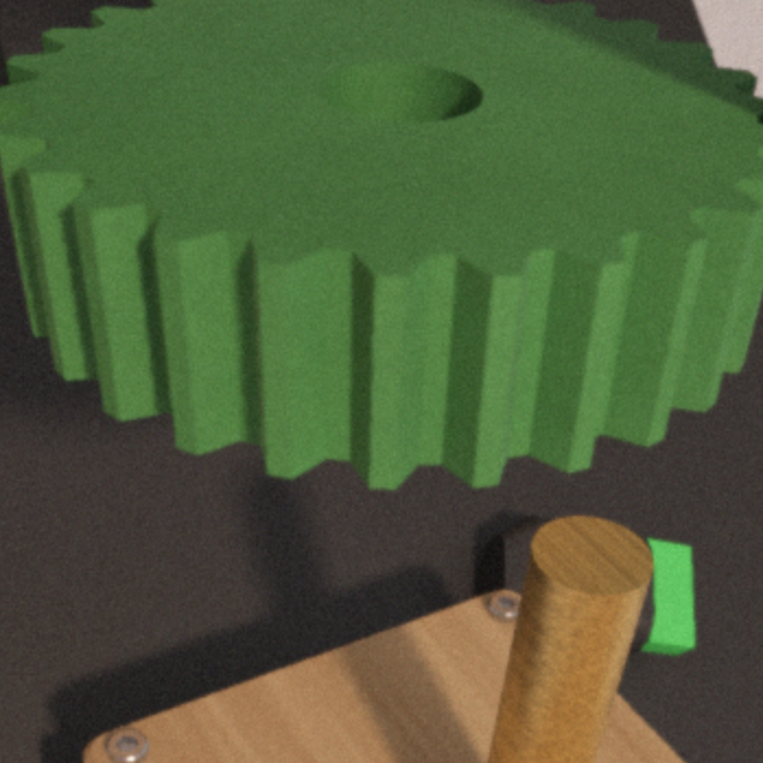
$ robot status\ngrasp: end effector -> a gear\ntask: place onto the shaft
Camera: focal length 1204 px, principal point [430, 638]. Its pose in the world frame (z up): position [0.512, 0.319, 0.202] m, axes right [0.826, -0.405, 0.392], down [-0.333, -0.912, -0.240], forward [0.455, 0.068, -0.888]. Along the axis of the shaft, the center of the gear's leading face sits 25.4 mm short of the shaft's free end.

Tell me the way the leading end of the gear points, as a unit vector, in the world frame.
[0.03, -0.59, -0.81]
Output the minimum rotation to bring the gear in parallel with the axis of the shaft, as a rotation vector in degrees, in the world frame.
[1, 2, -1]
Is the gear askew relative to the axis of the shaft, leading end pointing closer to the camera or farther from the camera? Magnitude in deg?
0°
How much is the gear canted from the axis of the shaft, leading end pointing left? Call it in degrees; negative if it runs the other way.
-3
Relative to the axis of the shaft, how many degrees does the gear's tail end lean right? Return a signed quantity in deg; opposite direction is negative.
-3
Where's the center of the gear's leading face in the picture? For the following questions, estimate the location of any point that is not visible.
[394, 277]
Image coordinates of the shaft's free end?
[592, 554]
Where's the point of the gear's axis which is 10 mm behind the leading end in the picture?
[399, 155]
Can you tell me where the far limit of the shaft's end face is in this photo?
[594, 517]
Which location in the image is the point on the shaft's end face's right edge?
[653, 564]
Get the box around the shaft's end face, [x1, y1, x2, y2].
[531, 516, 653, 595]
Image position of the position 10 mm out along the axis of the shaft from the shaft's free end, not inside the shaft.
[614, 469]
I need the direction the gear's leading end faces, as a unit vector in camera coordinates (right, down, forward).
[-0.05, 0.72, 0.69]
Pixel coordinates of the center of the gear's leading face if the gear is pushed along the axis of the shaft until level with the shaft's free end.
[373, 521]
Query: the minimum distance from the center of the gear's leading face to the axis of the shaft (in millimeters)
21
